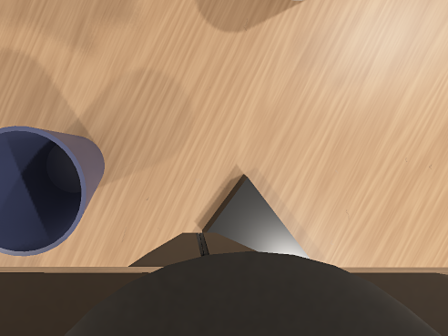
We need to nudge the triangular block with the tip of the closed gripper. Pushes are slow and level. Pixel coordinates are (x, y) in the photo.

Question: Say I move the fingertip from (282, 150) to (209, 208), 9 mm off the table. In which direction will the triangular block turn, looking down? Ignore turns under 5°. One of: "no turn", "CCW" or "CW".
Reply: CCW
